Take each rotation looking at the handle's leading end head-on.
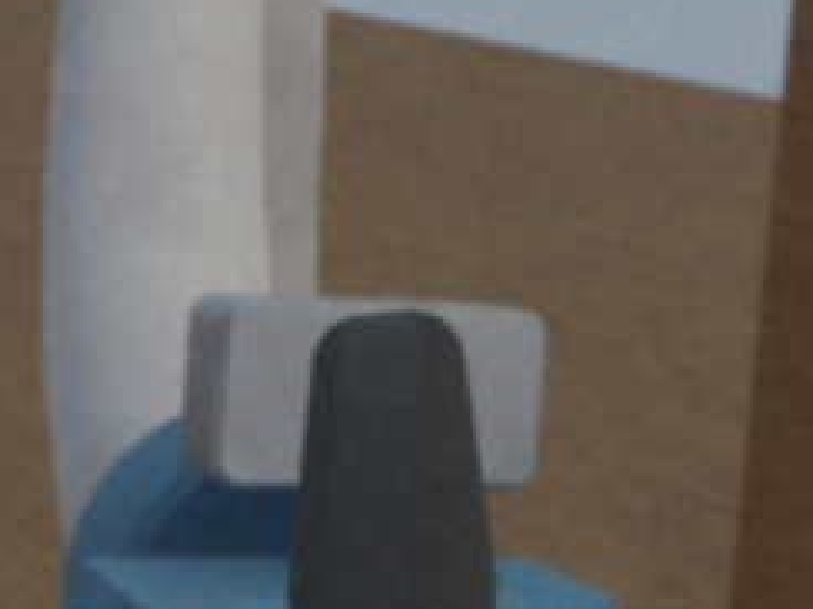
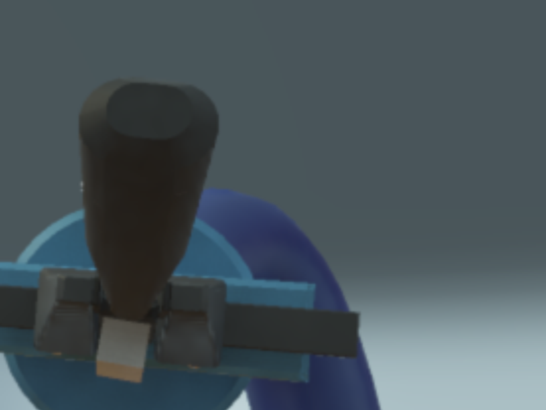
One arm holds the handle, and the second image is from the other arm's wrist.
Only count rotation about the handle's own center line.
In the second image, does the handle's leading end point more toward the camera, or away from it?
Toward
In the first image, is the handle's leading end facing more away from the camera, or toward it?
Away
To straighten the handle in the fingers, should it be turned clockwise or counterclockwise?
Counterclockwise
